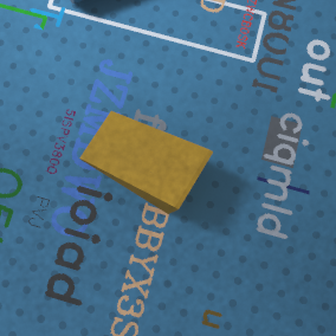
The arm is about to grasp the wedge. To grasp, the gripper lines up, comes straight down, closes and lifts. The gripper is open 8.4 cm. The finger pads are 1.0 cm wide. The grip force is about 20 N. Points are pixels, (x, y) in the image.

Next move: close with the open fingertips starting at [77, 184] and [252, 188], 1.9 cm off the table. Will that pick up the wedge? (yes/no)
no
